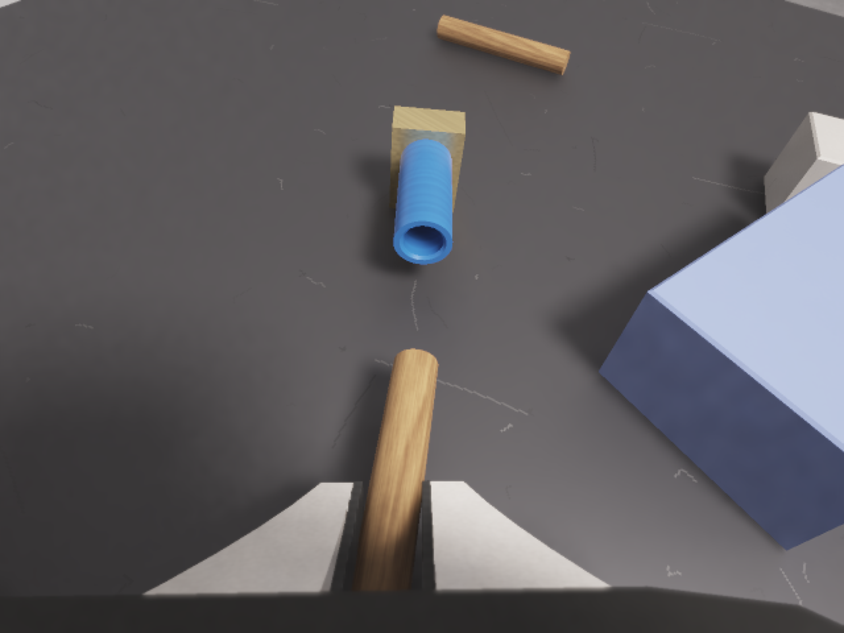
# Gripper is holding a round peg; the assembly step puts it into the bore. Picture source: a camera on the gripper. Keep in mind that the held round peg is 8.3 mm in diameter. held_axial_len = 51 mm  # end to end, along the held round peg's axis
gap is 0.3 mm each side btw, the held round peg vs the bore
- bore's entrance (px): (422, 243)
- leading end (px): (416, 363)
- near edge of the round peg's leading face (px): (416, 349)
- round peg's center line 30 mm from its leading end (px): (391, 519)
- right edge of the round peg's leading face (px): (438, 366)
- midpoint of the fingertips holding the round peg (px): (392, 497)
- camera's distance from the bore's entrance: 11.9 cm
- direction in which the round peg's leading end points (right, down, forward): [0.11, -0.70, 0.70]
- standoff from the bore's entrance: 30 mm
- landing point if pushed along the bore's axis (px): (420, 249)
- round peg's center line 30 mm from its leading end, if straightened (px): (409, 529)
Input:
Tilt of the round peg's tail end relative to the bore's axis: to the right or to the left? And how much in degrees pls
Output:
left, 5°
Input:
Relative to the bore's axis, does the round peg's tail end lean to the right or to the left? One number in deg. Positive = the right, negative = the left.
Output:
-5
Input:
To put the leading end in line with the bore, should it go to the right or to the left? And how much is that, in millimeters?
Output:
0 mm
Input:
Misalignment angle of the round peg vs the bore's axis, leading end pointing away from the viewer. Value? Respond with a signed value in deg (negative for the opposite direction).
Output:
6
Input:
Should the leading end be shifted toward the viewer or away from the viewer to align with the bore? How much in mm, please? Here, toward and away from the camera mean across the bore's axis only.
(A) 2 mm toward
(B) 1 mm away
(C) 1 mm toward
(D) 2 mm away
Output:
A
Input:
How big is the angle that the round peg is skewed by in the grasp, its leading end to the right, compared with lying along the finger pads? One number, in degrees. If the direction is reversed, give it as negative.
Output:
7
